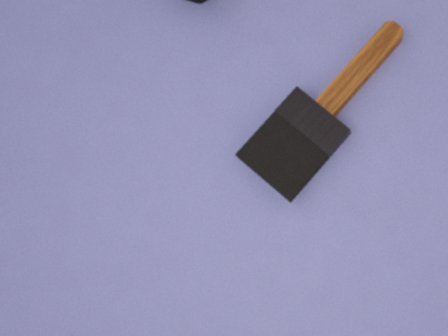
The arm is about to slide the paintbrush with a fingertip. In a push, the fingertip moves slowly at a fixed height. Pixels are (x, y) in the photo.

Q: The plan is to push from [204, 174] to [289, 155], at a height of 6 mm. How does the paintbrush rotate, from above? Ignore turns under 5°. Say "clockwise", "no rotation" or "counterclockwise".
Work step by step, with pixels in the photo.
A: In the photo, it goes mostly right.
The center of mass is at [317, 116].
The push's line passes below the center of mass.
Pushing right, below the center of mass, turns it counterclockwise.
Answer: counterclockwise
